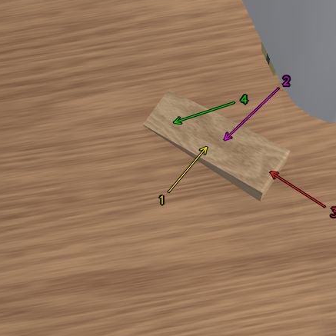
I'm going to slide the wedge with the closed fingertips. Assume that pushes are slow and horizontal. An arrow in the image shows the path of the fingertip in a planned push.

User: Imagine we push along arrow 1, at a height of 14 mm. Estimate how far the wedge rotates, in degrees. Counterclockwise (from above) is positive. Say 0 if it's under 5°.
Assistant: -19
